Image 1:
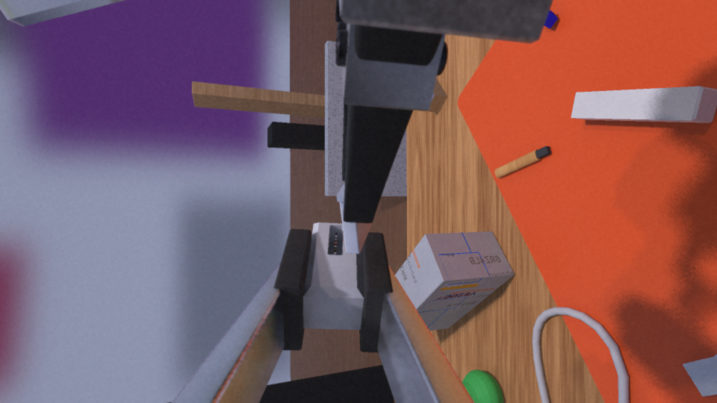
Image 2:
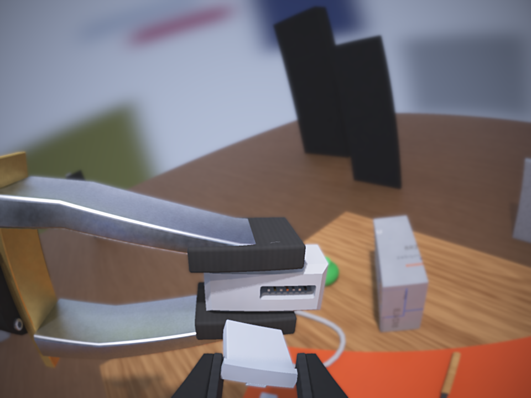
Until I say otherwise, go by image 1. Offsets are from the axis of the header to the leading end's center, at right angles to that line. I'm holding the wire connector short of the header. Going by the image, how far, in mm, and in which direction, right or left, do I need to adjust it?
8 mm, left
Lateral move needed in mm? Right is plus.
-8 mm
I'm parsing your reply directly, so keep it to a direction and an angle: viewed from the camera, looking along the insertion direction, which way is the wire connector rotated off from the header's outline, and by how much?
clockwise 15.5°
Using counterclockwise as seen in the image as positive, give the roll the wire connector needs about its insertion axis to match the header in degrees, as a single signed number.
15.5
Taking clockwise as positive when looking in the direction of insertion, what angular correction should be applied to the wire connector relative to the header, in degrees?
-15.5°
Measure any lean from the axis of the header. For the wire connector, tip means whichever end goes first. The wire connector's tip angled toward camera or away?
toward
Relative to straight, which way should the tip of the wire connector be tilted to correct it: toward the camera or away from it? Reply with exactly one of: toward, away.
away
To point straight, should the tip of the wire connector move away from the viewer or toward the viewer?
away
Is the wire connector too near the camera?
Yes
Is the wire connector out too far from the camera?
No
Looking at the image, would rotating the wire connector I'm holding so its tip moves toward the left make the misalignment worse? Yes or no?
No
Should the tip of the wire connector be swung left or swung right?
It should be swung left.
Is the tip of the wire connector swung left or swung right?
It's swung right.
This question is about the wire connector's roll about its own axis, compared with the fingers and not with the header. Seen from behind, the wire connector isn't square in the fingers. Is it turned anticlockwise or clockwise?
clockwise
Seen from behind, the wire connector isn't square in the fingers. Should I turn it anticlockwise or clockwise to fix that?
anticlockwise
